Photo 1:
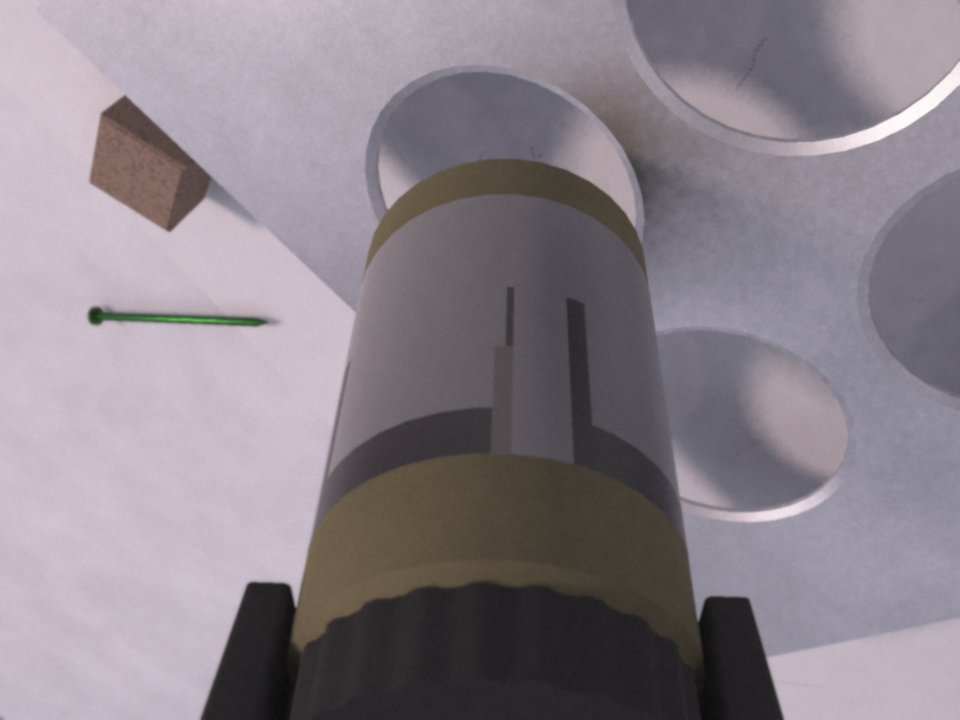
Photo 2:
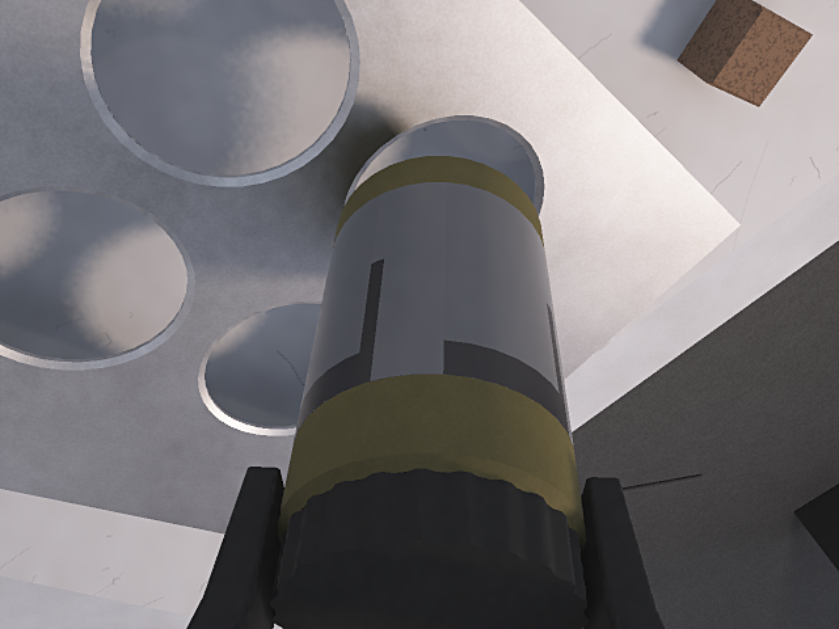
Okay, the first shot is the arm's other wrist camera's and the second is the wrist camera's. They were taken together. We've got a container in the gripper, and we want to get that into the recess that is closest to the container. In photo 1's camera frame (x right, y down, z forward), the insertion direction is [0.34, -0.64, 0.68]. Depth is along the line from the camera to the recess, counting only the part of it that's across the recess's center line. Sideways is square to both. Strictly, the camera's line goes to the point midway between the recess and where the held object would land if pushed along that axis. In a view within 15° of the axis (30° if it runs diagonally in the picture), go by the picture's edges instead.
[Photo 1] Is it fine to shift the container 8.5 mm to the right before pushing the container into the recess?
No. That move goes the wrong way. Tilt the container's rear end 16 deg to the left and 8 deg away from the viewer, pivoting on its leading end. Move the container 8.5 mm to the left. Then slide it straight in.
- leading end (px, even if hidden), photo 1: (505, 274)
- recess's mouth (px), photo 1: (499, 204)
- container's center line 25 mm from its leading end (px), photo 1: (503, 358)
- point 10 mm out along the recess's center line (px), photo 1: (483, 230)
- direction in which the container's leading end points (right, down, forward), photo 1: [0.03, -0.68, 0.73]
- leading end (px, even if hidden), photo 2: (439, 241)
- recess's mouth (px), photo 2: (446, 213)
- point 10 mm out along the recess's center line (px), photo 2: (456, 232)
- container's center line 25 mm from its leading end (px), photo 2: (437, 303)
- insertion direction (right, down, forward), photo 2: [-0.28, -0.65, 0.71]
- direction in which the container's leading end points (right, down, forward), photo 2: [0.03, -0.68, 0.73]
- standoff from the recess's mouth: 17.2 mm
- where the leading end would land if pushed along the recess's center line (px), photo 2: (421, 206)
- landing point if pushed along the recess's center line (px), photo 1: (532, 227)

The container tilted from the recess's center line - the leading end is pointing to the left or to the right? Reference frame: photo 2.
right

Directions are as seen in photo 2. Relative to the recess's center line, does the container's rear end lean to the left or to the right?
left
